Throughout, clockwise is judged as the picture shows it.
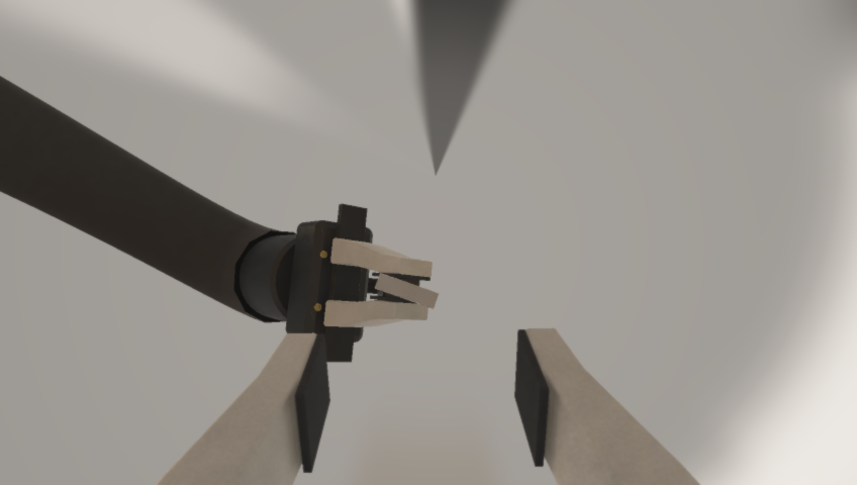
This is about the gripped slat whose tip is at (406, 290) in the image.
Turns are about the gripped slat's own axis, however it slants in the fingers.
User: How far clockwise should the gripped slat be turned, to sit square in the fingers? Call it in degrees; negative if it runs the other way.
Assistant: -14.1
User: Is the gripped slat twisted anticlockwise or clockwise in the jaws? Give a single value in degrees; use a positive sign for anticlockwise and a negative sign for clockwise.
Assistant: -14.1
